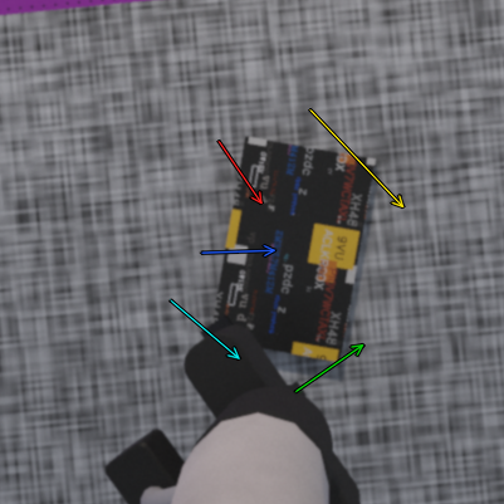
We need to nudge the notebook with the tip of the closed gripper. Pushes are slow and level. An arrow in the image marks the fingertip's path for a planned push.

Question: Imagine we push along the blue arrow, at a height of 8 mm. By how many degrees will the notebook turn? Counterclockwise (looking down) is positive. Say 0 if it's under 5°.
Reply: 0

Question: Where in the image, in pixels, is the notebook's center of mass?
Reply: (293, 249)

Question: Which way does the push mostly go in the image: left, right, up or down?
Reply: right
